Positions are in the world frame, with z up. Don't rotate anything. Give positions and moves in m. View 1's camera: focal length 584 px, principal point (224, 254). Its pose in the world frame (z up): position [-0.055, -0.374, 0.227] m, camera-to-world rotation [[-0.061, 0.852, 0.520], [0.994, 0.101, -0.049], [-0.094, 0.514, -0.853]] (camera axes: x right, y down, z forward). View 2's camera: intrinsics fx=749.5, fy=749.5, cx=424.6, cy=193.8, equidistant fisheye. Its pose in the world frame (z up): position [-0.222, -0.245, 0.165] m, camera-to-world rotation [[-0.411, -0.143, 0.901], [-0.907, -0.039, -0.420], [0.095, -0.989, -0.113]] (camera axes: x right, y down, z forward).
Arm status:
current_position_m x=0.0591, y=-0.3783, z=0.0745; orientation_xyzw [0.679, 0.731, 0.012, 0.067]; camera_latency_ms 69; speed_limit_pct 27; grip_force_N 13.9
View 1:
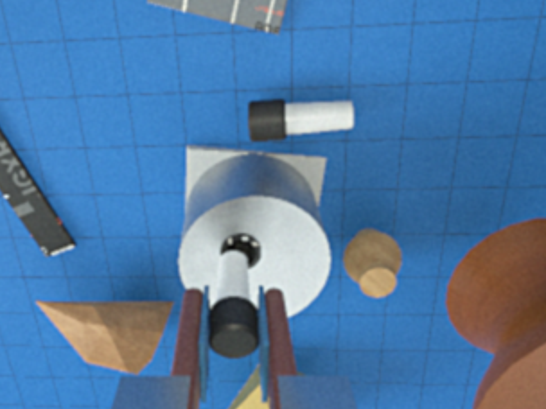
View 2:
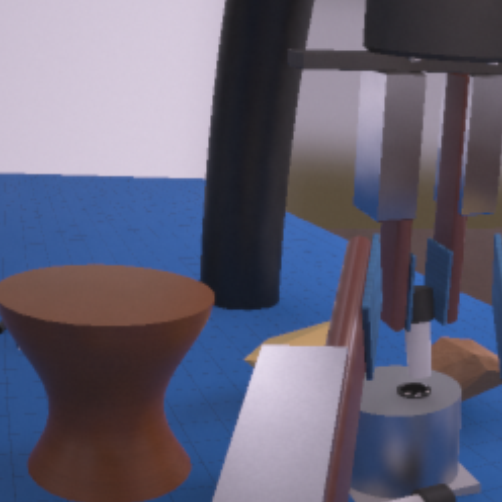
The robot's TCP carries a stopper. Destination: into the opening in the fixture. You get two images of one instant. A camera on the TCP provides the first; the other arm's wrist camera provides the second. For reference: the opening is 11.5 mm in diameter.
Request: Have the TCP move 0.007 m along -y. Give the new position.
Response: x=0.0591, y=-0.3853, z=0.0745
